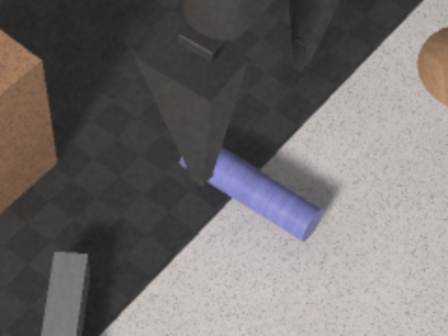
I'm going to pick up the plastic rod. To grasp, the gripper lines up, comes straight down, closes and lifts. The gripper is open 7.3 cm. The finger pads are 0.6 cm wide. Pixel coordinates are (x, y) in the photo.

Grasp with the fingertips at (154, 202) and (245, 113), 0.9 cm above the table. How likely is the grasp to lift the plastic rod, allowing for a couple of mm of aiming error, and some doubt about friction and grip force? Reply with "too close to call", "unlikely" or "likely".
likely
